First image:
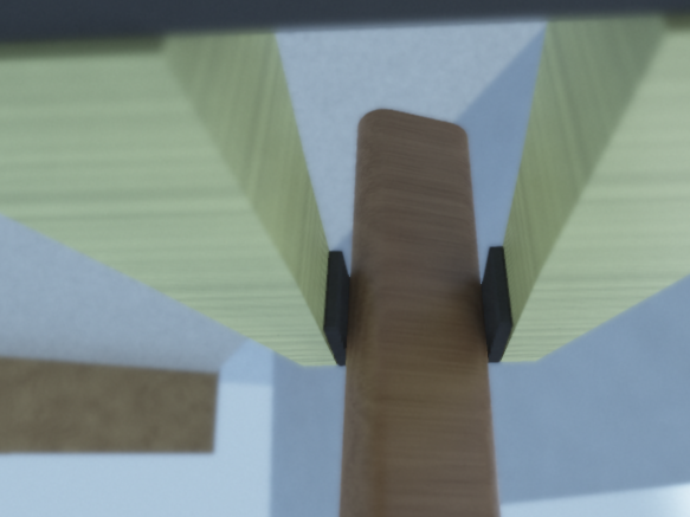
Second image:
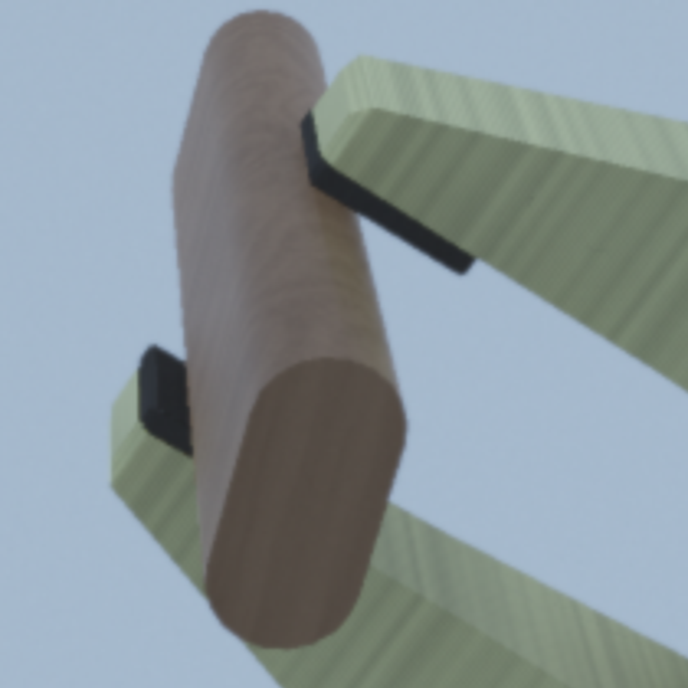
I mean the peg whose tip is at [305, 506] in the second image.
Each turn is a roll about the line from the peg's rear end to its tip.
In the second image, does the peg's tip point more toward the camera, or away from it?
toward
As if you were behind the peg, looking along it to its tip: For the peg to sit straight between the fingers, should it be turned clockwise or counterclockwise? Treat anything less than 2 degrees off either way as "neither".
counterclockwise
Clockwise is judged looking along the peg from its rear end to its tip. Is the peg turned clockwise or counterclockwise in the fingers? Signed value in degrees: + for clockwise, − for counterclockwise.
+18
